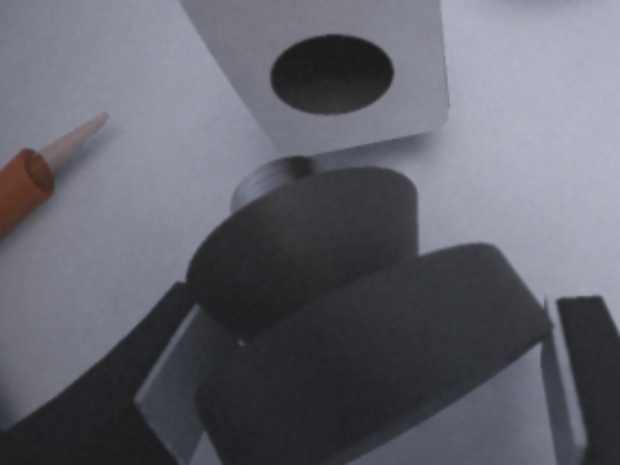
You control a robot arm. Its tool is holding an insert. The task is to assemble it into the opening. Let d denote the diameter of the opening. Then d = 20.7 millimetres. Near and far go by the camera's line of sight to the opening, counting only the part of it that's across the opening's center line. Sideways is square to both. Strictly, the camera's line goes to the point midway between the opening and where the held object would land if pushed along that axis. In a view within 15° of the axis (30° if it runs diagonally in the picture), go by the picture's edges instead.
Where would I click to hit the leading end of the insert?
(279, 192)
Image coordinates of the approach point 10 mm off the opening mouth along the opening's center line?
(334, 130)
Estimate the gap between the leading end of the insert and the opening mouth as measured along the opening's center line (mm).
14.4 mm
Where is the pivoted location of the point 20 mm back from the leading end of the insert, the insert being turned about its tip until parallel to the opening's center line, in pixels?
(289, 313)
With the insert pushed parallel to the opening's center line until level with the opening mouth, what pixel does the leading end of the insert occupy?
(279, 118)
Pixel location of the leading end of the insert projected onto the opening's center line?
(336, 155)
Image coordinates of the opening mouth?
(332, 78)
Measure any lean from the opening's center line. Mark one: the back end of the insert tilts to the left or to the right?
right
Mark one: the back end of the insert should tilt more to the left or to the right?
left
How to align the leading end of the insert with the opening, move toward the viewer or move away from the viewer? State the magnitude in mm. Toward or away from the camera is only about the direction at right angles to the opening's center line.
Toward, 11.1 mm
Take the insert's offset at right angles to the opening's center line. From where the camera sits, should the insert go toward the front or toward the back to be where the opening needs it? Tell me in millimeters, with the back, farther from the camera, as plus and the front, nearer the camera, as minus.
-11.1 mm
